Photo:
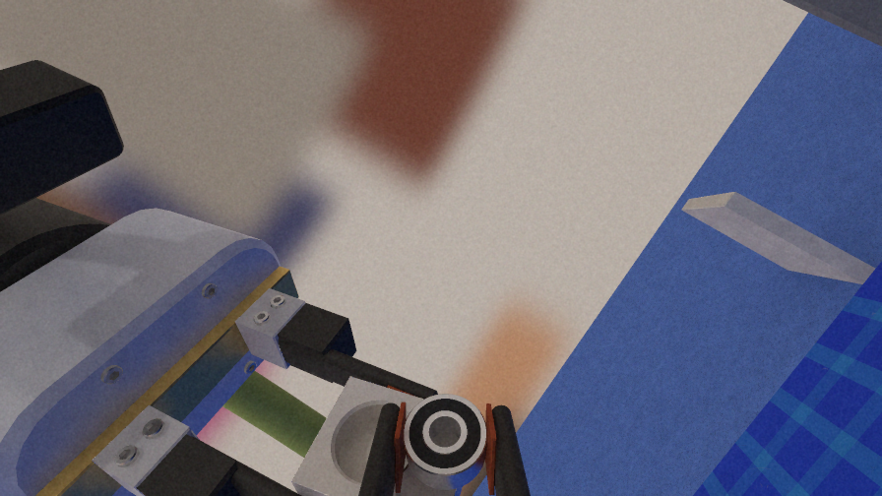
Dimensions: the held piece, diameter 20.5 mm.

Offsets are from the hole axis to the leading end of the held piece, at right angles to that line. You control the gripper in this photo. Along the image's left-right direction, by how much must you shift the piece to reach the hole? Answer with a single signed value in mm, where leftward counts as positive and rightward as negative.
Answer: +17.8 mm
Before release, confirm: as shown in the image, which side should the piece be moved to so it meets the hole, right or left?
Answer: Left
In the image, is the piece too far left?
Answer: No
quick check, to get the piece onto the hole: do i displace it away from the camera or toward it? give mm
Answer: away from the camera, 5.3 mm
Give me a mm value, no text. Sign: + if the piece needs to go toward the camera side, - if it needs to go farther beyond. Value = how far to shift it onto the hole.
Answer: -5.3
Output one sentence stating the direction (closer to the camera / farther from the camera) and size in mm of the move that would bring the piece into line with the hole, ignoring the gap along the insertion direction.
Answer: Move it 5.3 mm farther from the camera.
